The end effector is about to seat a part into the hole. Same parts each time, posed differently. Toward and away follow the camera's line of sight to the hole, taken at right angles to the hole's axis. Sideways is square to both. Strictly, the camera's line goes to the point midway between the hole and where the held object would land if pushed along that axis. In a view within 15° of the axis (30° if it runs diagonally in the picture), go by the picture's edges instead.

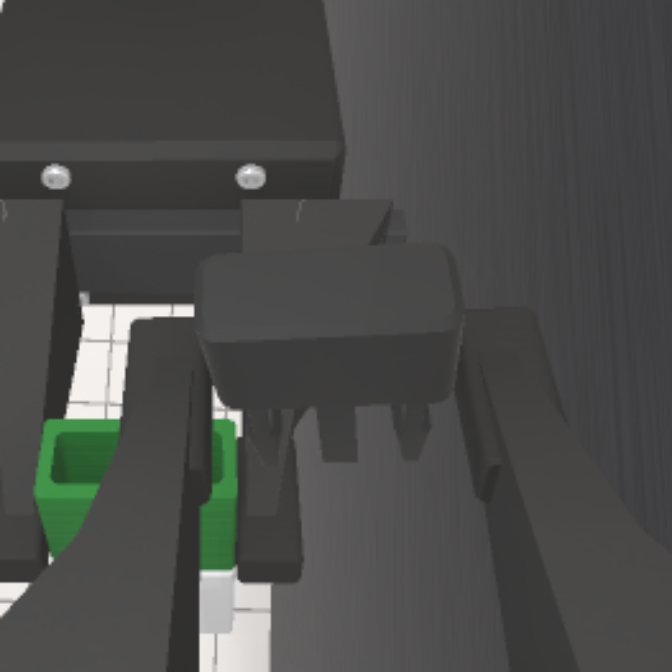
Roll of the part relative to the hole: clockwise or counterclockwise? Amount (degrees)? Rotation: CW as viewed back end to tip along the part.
1° clockwise
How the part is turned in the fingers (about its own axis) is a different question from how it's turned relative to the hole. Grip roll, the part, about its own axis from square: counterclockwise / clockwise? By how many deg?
0°
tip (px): [338, 436]

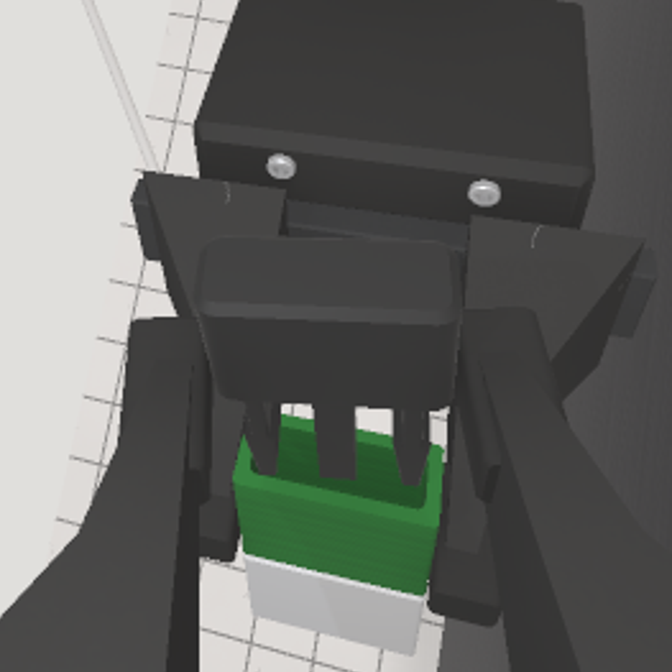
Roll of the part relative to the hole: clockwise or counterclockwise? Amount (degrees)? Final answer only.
7° counterclockwise
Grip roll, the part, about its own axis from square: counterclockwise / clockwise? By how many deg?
6° clockwise
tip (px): [338, 453]

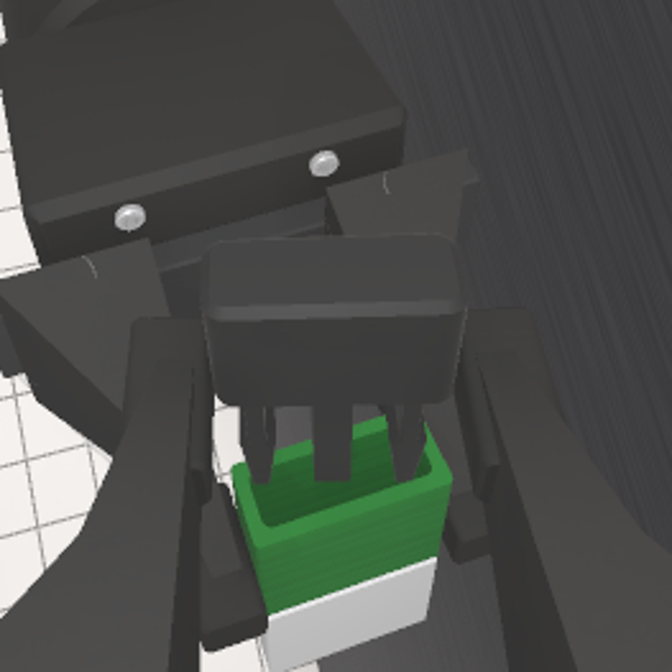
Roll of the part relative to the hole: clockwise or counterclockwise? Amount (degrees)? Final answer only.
18° clockwise
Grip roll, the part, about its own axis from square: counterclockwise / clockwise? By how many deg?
0°
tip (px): [330, 456]

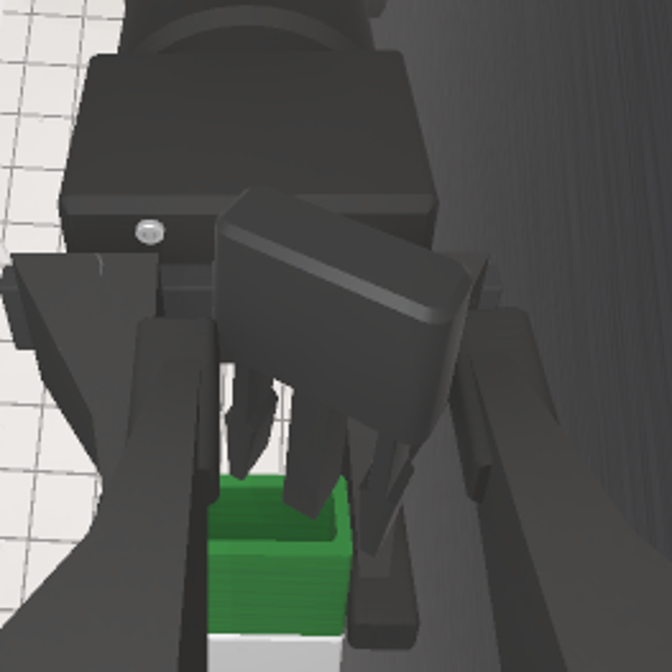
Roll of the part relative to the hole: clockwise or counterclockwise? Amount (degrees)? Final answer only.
31° clockwise
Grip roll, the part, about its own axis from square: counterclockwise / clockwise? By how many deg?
31° clockwise
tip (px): [310, 492]

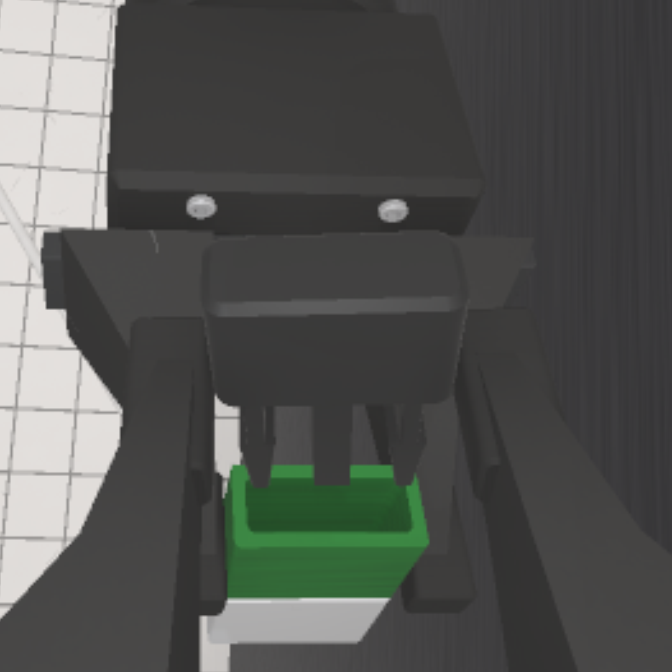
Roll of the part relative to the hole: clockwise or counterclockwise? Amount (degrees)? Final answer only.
3° clockwise
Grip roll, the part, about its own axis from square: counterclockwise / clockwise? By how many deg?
0°
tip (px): [329, 460]

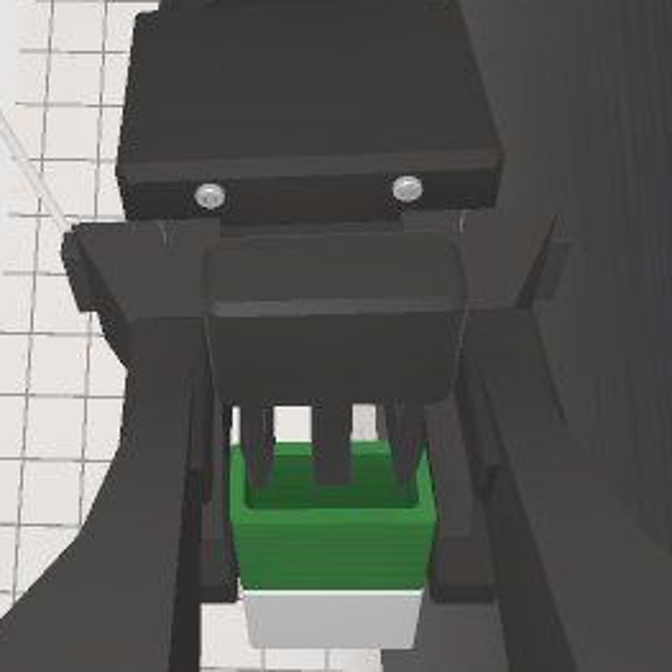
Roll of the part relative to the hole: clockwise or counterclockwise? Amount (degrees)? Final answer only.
0°
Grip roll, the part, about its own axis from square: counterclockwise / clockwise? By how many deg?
0°
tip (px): [329, 460]

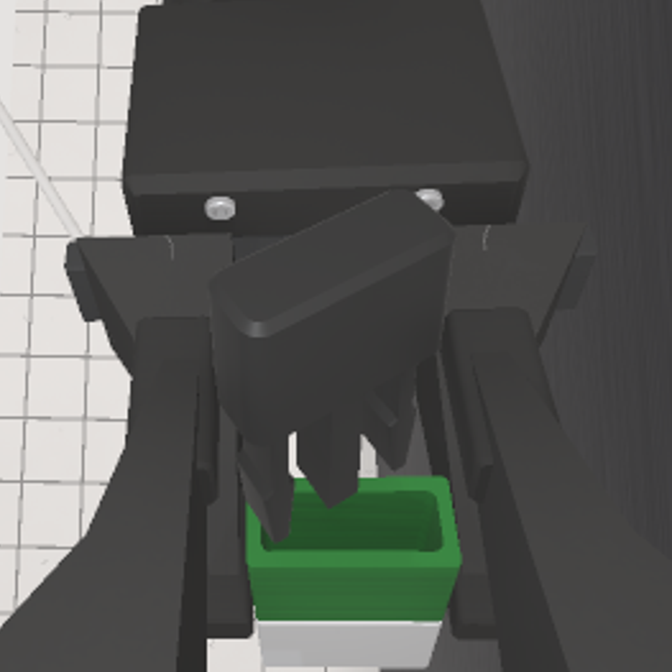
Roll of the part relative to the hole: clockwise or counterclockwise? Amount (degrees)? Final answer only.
32° counterclockwise
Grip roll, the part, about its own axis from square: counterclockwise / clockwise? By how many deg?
32° counterclockwise
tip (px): [326, 480]

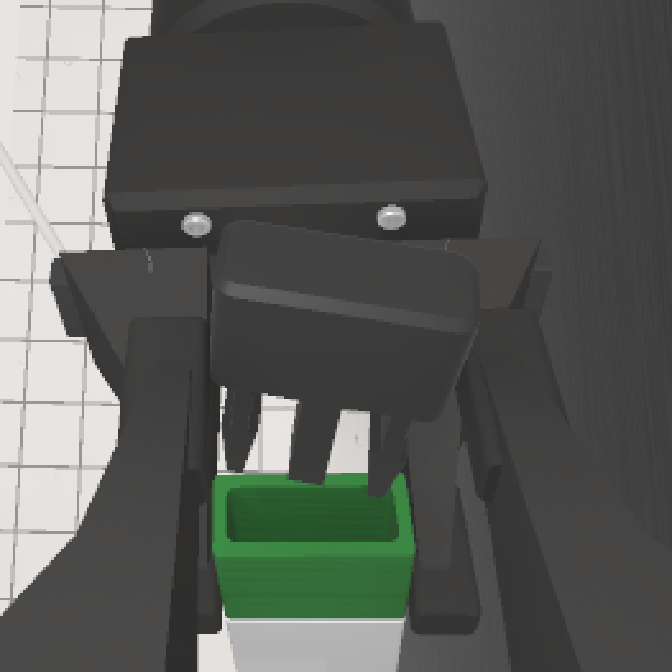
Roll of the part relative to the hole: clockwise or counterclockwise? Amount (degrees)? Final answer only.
8° clockwise
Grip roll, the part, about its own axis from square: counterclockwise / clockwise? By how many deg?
8° clockwise
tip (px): [306, 458]
